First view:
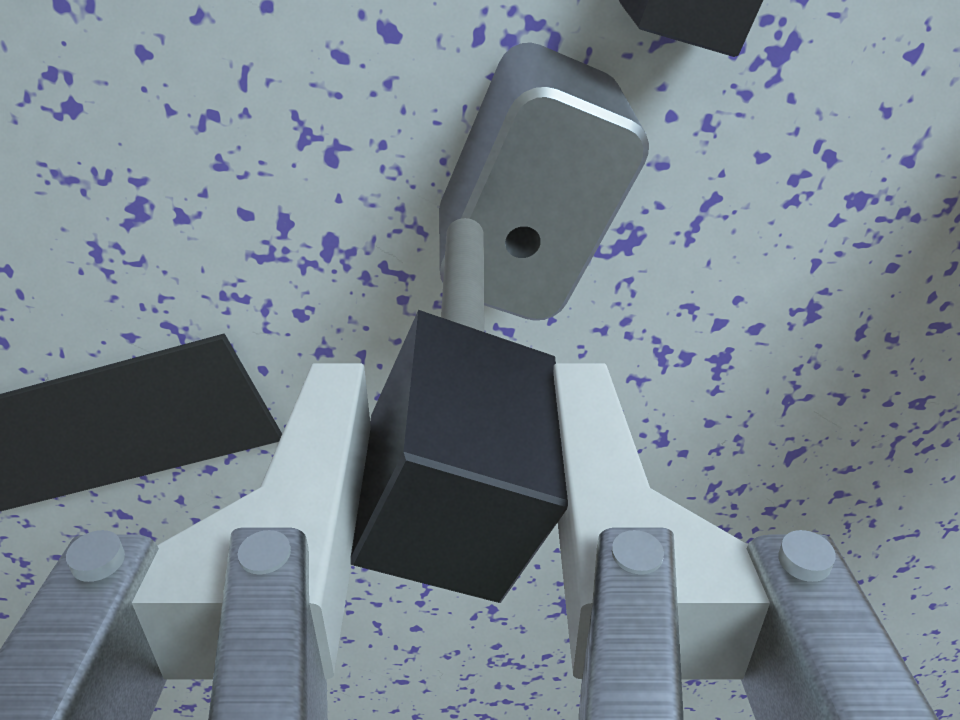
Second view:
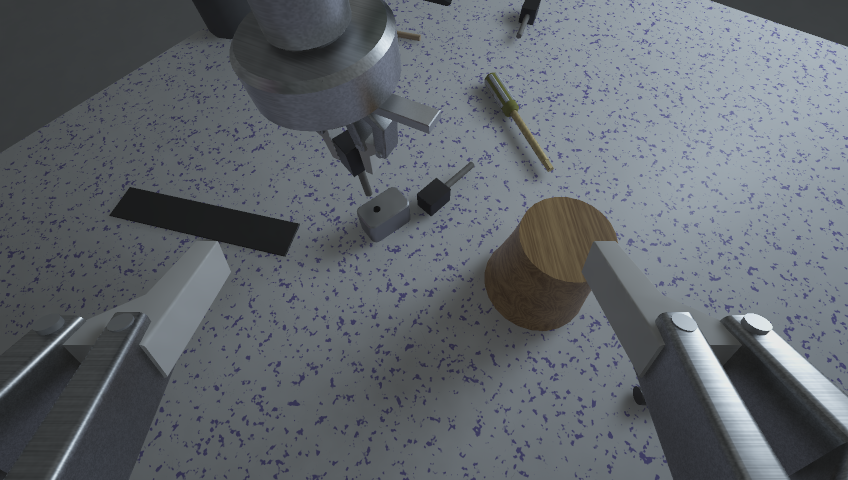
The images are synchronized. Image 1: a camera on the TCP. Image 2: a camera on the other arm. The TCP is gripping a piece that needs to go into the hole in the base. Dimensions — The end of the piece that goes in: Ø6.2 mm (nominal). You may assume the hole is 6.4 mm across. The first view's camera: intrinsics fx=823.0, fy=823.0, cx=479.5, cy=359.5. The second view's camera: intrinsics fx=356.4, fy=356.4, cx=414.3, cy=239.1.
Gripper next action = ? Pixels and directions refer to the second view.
Swing the piece's back end 3° right, pivoting on its tip. Shift the piece 3 mm right and 12 mm to the near side. Then push it straight in.
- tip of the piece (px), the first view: x=465, y=234
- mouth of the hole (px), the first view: x=522, y=242
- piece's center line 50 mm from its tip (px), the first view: x=458, y=441
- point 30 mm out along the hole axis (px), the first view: x=540, y=337
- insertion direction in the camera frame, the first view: [-0.05, -0.59, 0.81]
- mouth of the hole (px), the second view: x=376, y=209
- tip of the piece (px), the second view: x=368, y=193
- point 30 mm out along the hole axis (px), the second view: x=371, y=188
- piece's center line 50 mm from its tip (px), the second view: x=354, y=153
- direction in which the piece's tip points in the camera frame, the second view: [0.09, 0.45, 0.89]
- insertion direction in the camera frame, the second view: [0.04, 0.45, 0.89]
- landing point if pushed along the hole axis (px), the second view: x=370, y=198
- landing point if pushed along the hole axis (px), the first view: x=463, y=213
